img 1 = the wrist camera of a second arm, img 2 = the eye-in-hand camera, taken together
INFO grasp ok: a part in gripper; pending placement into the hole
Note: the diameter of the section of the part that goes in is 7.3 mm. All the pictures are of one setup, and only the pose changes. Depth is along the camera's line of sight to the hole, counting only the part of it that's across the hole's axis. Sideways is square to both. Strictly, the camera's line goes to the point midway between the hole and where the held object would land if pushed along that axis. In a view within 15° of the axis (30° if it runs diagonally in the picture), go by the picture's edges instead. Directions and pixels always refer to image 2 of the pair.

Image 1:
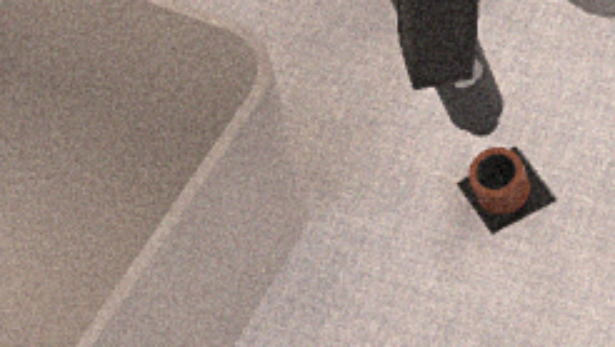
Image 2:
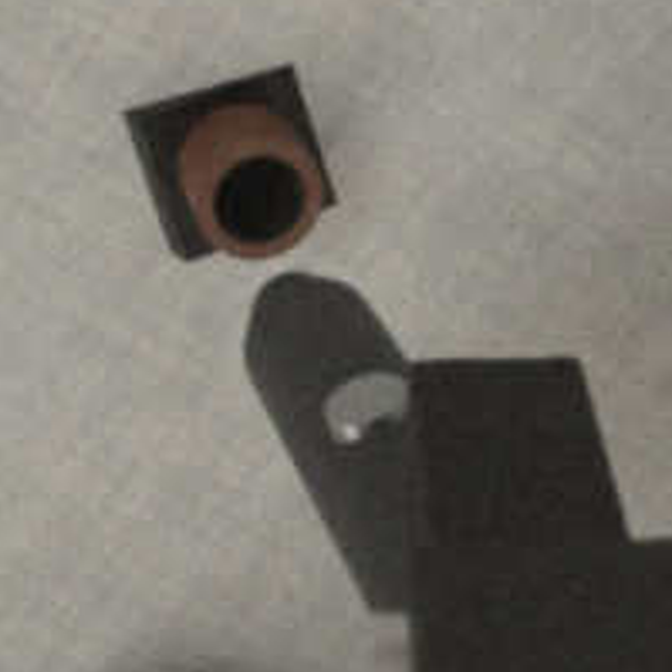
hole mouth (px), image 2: (260, 200)

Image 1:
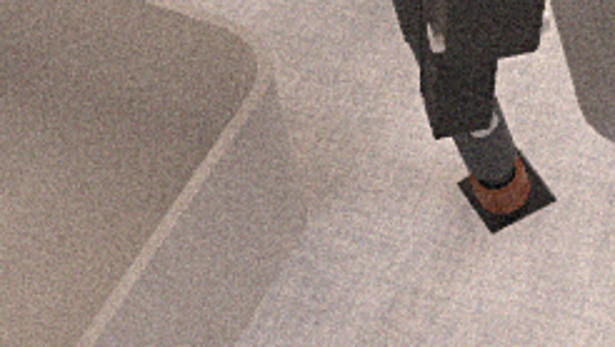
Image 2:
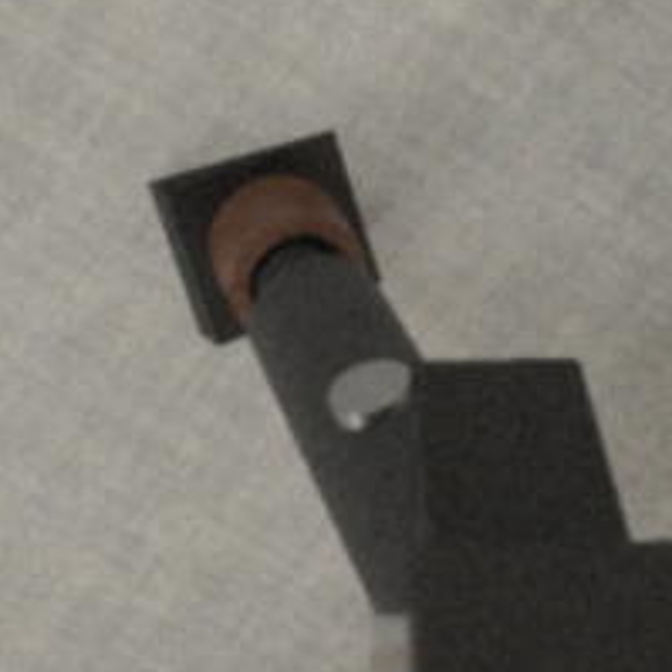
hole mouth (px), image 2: (299, 282)

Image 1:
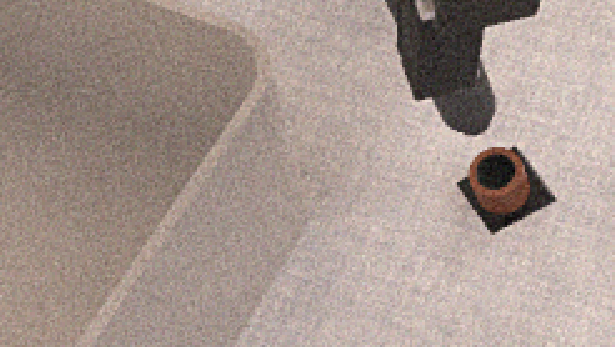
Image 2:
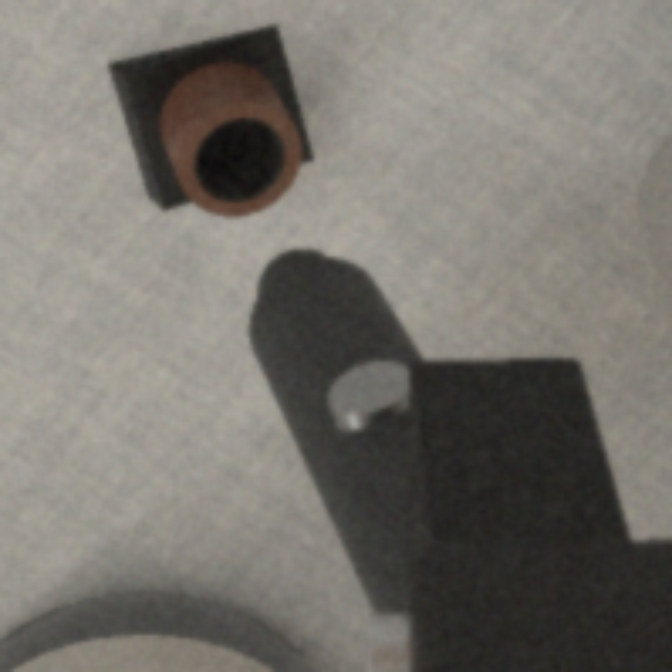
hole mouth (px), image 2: (240, 160)

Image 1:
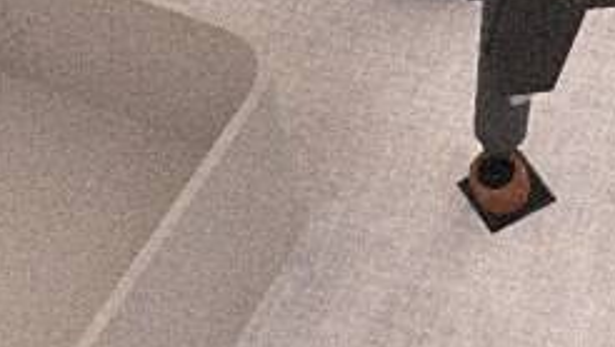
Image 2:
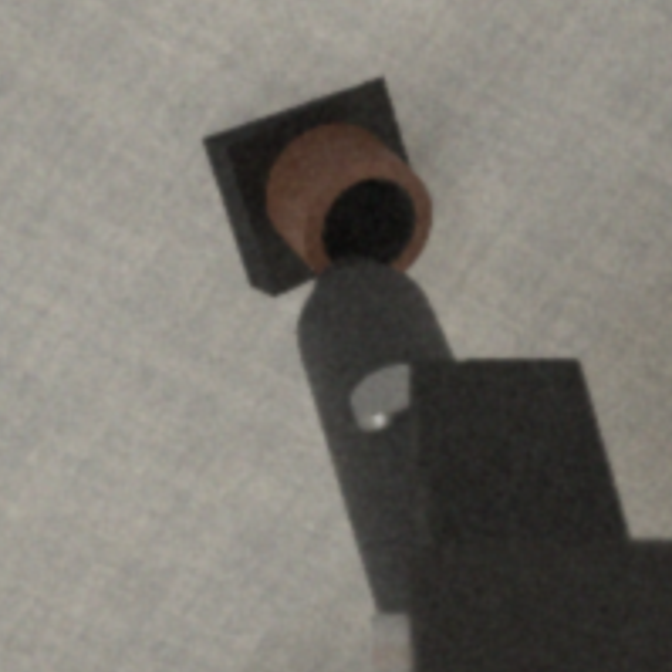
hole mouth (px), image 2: (369, 226)

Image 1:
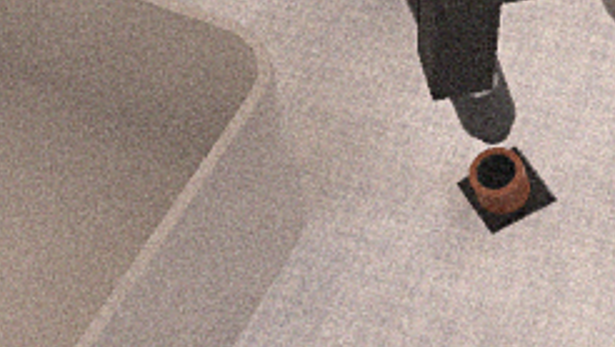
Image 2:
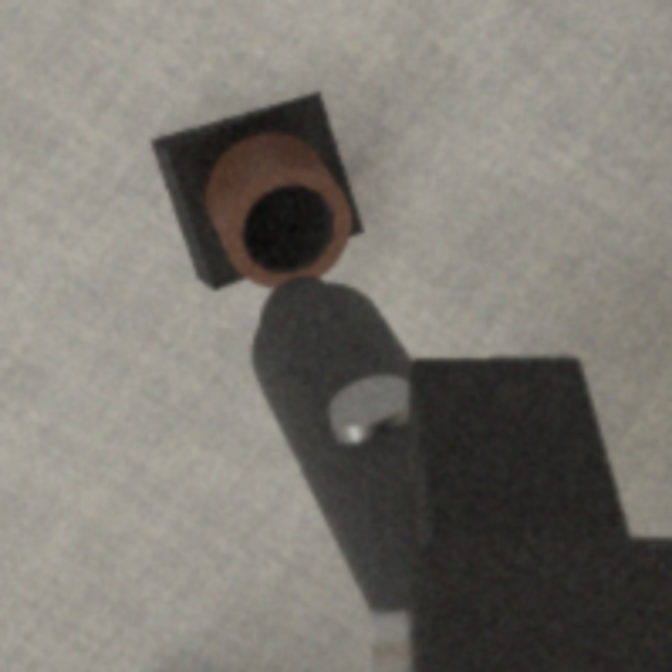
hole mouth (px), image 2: (288, 229)

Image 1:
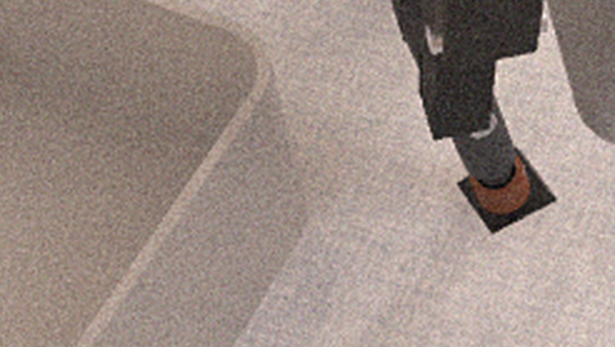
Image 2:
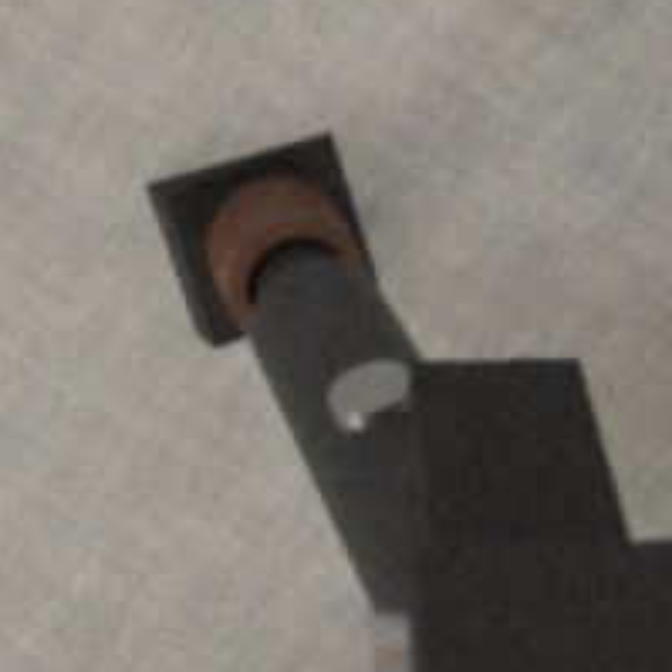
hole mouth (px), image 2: (297, 284)
